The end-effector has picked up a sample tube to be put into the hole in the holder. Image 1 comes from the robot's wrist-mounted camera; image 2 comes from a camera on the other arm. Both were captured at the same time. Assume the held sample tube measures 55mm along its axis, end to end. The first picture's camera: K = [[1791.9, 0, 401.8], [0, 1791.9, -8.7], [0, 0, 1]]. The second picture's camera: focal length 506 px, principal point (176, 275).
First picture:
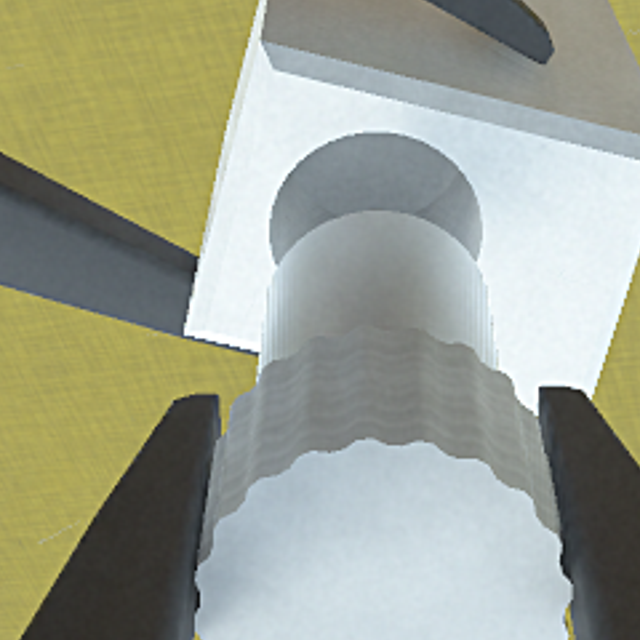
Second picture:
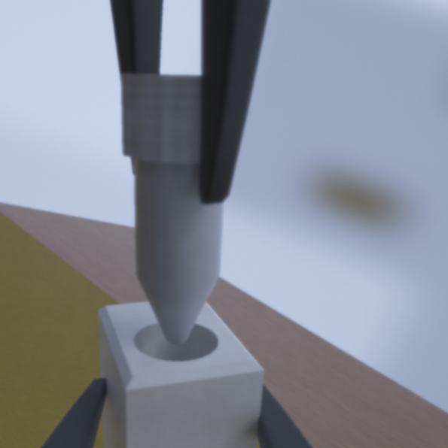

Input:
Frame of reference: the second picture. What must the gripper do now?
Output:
It's lined up and straight, so push it straight in.
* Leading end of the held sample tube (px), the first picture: (375, 232)
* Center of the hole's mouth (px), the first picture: (375, 232)
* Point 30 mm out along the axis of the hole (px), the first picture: (379, 399)
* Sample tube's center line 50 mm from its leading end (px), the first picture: (382, 560)
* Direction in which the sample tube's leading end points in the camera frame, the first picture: [-0.02, -0.28, 0.96]
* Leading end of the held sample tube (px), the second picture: (176, 339)
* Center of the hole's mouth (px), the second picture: (176, 339)
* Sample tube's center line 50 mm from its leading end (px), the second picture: (181, 103)
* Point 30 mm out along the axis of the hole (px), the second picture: (178, 208)
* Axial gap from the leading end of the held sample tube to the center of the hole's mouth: 0.2 mm
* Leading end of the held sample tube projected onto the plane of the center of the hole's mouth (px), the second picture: (176, 339)
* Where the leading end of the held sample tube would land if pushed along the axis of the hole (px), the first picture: (375, 232)
